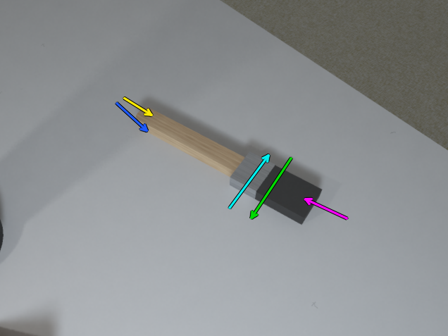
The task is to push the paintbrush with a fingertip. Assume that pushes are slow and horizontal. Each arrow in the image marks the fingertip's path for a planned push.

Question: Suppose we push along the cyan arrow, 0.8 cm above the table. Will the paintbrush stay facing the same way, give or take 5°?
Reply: No
